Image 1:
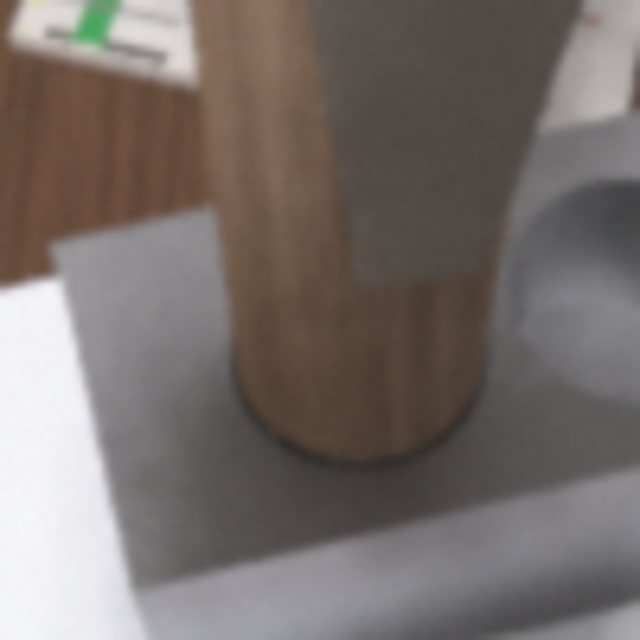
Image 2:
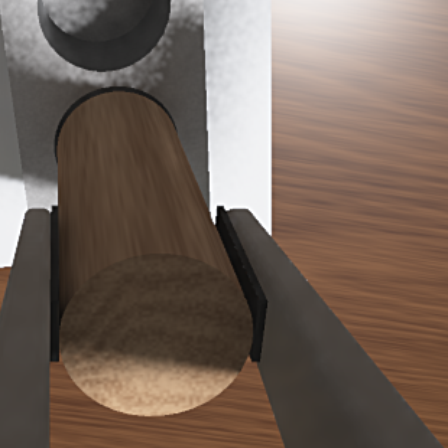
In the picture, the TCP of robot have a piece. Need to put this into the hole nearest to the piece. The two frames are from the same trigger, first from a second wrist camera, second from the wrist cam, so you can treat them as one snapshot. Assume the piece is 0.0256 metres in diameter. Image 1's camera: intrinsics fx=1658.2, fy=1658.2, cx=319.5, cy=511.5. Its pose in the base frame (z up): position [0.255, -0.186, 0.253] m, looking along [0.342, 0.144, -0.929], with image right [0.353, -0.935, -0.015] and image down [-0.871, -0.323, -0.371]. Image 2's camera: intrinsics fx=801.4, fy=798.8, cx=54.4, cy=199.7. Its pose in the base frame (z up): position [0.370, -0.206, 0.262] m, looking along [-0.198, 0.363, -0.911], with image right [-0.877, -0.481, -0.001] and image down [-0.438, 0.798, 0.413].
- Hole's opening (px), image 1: (358, 352)
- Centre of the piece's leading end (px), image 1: (359, 344)
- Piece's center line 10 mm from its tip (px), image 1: (360, 295)
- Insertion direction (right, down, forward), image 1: [0.01, 0.37, 0.93]
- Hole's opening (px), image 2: (116, 146)
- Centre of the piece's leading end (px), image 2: (117, 149)
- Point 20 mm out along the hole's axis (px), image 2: (123, 182)
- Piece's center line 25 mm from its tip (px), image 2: (127, 197)
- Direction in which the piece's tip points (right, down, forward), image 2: [0.00, -0.41, 0.91]
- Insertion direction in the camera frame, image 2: [0.00, -0.41, 0.91]
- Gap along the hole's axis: 0.0021 m
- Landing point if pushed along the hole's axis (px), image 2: (116, 146)
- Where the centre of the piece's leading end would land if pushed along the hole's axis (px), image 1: (359, 353)
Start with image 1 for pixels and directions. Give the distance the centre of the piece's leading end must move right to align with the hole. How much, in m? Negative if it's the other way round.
0.0000
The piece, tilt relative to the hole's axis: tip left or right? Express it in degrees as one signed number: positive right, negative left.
0
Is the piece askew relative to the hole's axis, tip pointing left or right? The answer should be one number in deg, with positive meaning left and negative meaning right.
0
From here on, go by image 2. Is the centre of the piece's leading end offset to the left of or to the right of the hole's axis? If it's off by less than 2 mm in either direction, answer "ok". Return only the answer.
ok
